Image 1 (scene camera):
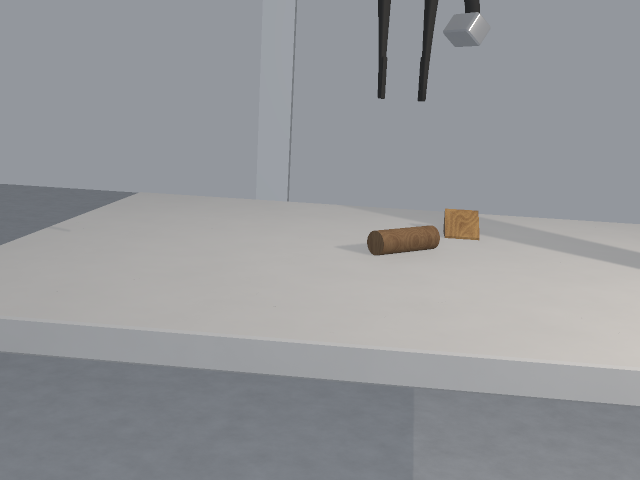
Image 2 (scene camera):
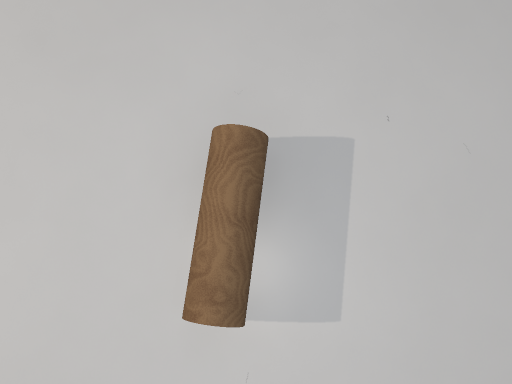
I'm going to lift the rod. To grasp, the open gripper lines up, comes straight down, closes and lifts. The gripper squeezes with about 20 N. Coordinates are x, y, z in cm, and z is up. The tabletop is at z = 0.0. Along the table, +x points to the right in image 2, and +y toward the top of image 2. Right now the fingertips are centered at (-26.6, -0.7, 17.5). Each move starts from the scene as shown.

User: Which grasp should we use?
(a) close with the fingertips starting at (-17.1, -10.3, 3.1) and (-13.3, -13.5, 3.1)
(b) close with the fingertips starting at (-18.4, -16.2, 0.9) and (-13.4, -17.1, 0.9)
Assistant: (b)

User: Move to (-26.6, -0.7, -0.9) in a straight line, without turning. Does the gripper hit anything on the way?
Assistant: Yes

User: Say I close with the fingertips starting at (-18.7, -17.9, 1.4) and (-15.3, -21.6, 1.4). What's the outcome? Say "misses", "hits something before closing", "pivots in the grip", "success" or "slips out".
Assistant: slips out

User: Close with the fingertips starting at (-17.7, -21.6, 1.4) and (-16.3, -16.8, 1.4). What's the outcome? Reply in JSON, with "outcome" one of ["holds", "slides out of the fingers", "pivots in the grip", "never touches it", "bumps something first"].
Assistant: {"outcome": "bumps something first"}

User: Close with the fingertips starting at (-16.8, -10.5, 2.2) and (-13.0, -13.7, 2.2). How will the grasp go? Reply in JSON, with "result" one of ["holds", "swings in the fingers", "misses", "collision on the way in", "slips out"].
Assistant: {"result": "slips out"}

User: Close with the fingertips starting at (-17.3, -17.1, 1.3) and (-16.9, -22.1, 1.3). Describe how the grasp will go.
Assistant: A finger hits the rod on the way in.

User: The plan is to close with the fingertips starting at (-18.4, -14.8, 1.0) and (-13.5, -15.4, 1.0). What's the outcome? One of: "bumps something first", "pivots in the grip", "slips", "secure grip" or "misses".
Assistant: secure grip

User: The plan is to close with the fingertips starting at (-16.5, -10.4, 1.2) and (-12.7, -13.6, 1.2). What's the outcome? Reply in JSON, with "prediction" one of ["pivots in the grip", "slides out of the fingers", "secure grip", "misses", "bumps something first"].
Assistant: {"prediction": "slides out of the fingers"}

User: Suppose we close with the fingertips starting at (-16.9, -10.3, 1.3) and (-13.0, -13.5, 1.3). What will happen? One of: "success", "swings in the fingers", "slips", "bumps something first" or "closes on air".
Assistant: slips
